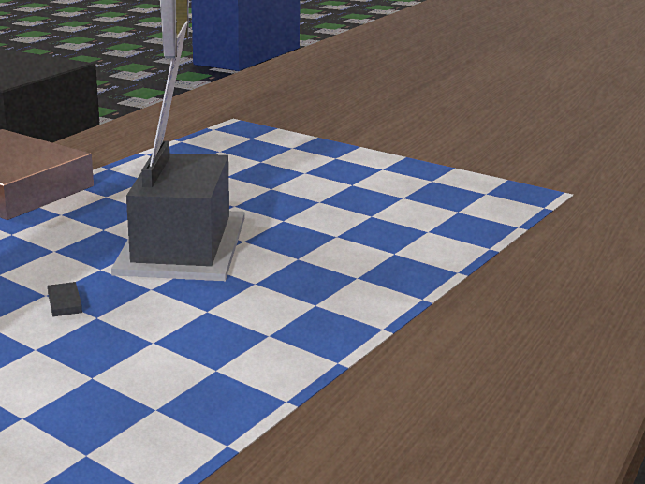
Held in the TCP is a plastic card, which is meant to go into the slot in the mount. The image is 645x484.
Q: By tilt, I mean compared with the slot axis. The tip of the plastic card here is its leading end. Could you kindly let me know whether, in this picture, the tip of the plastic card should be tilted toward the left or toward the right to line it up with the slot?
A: The tip should be tilted toward the right.
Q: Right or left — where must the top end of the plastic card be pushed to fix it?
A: It must be pushed to the left.
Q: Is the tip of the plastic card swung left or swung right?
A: It's swung left.
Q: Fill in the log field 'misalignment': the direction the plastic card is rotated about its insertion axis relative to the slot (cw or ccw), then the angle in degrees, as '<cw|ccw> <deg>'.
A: ccw 3
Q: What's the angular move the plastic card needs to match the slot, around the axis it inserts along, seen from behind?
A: 3 degrees clockwise
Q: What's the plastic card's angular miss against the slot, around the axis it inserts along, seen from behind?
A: 3 degrees counterclockwise
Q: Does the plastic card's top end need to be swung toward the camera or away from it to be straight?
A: The top end needs to be swung away from the camera.
